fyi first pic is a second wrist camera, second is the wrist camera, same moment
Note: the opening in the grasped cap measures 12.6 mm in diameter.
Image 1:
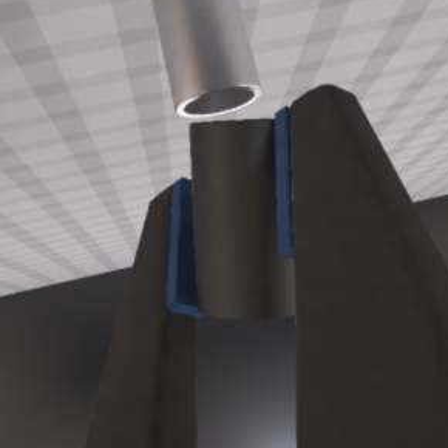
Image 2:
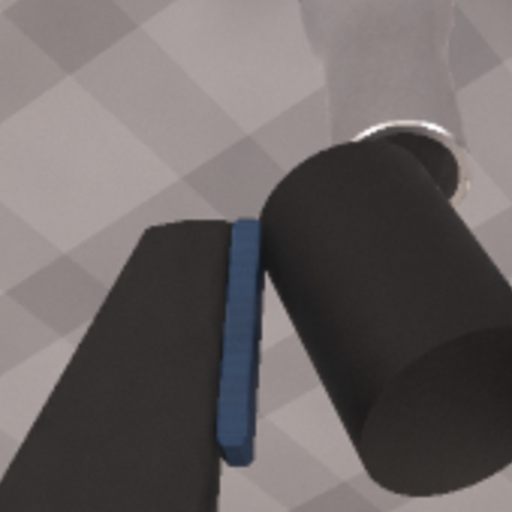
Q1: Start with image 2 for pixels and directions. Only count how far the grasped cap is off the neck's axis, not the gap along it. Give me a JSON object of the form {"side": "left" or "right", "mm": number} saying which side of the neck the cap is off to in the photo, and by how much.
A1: {"side": "left", "mm": 5}
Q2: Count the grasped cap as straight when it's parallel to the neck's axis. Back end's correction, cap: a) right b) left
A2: b
